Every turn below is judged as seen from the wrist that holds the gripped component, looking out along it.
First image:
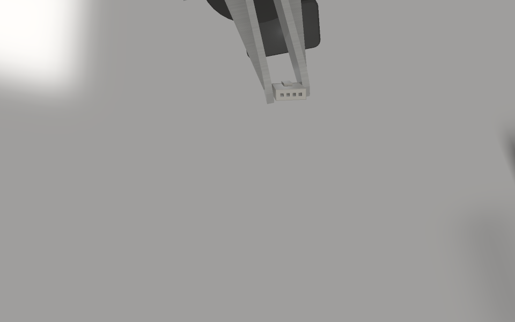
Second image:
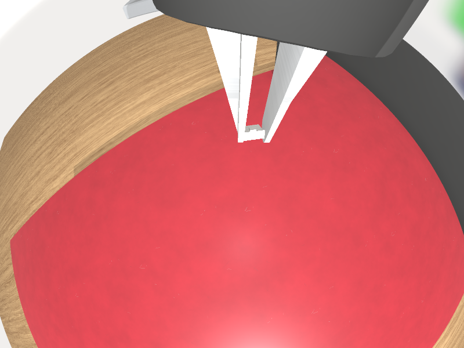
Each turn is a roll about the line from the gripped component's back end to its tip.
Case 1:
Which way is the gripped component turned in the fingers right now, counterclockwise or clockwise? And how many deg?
Counterclockwise, 9°
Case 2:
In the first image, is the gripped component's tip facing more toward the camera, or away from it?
Toward
